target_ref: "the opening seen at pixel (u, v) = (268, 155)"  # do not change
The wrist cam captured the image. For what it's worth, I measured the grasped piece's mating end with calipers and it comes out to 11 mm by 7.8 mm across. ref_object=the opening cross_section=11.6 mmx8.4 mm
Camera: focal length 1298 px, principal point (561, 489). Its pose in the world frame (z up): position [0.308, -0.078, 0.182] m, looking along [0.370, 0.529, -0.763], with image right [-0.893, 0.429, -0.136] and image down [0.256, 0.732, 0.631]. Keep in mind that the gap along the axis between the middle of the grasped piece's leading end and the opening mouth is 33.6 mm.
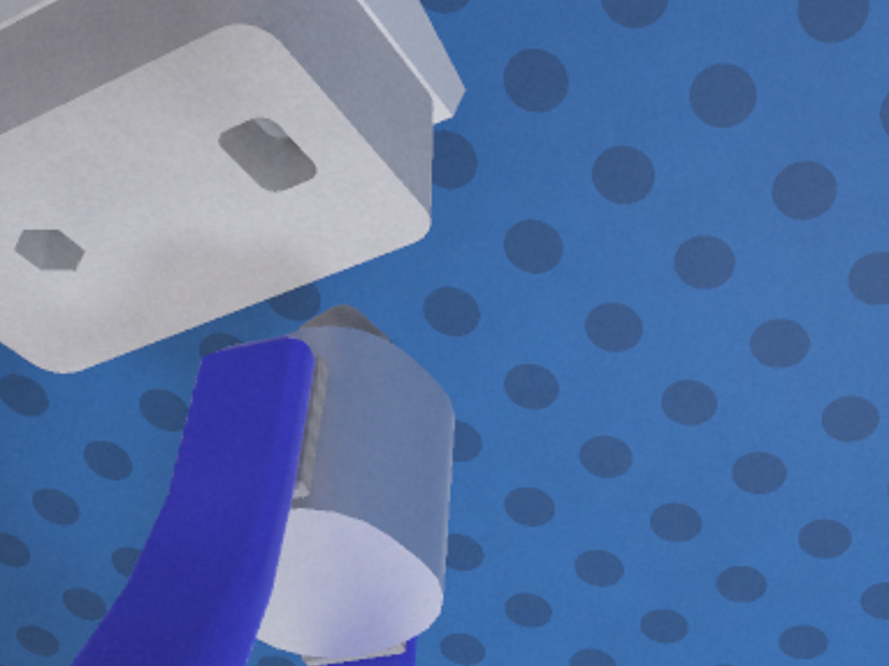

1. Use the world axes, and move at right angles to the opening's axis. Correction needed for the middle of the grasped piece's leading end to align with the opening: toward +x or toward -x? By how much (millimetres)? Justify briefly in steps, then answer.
Move to the right ≈ -11.3 mm, along [-0.77, 0.59, -0.24]
Move away from the viewer ≈ 8.1 mm, along [0.64, 0.72, -0.29]
x: -11.3 × -0.77 + 8.1 × 0.64 = 13.9 mm
=> +x, 13.9 mm
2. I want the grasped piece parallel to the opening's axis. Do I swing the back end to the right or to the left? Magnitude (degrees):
Right, 4°
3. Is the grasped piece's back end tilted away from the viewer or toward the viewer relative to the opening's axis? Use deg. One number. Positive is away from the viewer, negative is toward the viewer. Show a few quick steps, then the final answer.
If it were straight, the grasped piece would be seen about 53° from end-on
It's seen about 44° from end-on
Its back end leans 53 - 44 = 9° toward the viewer, so its tip points away from the viewer
=> -9
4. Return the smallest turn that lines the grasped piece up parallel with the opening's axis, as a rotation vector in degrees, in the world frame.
[-9, 3, -1]
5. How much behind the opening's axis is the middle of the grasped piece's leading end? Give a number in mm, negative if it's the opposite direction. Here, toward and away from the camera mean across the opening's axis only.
-8.1
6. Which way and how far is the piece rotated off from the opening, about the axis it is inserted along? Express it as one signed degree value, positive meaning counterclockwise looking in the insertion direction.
+7°
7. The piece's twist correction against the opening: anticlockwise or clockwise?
The twist correction is clockwise.
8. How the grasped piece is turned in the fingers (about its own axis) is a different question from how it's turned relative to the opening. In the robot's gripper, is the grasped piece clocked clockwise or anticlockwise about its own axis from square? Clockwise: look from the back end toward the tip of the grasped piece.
Anticlockwise
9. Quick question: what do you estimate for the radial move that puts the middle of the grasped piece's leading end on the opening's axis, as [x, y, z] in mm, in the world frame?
[13.9, -0.9, 0.4]
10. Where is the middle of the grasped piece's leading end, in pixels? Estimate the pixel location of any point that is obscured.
(353, 344)
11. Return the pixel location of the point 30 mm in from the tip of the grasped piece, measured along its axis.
(321, 569)
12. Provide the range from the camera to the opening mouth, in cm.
16.9 cm
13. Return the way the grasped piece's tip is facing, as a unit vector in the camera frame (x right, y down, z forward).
[-0.01, -0.76, 0.65]
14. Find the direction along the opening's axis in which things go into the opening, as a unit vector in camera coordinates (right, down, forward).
[-0.03, -0.86, 0.51]
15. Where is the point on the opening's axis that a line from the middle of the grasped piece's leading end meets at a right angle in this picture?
(243, 377)
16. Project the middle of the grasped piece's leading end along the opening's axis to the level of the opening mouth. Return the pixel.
(366, 120)
